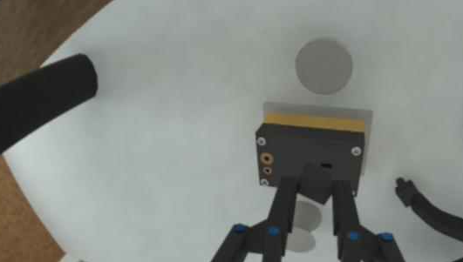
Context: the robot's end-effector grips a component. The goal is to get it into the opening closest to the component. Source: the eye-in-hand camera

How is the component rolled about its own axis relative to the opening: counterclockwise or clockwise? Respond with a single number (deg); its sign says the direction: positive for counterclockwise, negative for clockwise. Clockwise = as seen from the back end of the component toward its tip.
-26

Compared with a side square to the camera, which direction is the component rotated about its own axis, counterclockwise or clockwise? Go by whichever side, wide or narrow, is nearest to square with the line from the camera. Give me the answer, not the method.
Clockwise

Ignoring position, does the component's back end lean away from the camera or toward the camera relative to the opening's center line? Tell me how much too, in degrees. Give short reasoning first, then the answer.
If it were straight, the component would be seen about 35° from end-on
It's seen about 27° from end-on
Its back end leans 35 - 27 = 8° toward the camera, so its tip points away from the camera
Answer: Toward, 8 deg

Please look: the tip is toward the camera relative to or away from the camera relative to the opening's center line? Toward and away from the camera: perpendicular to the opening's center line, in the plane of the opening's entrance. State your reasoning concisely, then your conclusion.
Tip at (315, 165), opening at (326, 165)
Gap along the axis ≈ 16.9 mm
Pushed straight in, it lands at (319, 153)
Its miss has a component of 10.7 px toward the camera
Scale that way ≈ 1.15 px/mm
Offset = 10.7 / 1.15 = 9.3 mm
Answer: Toward

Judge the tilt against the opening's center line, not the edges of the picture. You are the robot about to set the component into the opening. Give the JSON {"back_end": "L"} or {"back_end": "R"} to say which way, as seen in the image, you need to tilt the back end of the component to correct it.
{"back_end": "L"}

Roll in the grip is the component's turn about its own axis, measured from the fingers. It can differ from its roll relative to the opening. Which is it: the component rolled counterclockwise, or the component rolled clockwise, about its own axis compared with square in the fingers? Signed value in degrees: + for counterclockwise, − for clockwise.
-25
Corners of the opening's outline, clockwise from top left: (321, 162), (332, 164), (331, 168), (320, 167)
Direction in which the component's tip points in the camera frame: [0.07, -0.32, 0.94]
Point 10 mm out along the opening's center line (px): (324, 173)
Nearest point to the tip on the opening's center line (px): (323, 179)
